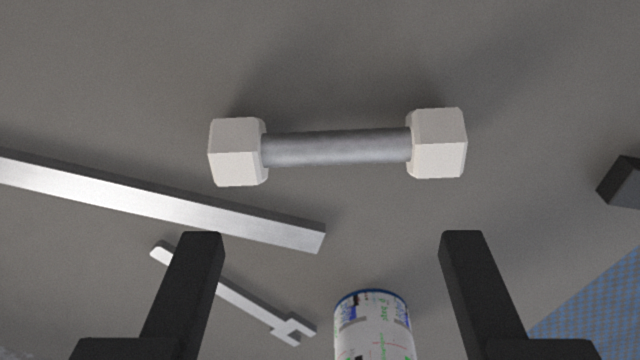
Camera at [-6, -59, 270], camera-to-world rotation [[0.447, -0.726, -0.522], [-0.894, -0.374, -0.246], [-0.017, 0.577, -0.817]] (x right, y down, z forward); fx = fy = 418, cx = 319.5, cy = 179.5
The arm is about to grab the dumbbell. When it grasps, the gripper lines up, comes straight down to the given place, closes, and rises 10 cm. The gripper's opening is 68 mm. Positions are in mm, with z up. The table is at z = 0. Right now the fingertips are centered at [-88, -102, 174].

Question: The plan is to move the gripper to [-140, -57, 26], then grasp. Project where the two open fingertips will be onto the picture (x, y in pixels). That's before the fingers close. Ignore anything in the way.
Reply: [177, 110] and [283, 109]

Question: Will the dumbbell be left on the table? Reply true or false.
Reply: true

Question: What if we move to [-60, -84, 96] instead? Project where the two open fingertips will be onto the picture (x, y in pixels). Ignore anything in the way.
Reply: [241, 58] and [402, 56]

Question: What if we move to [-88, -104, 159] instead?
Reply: [238, 216] and [435, 215]
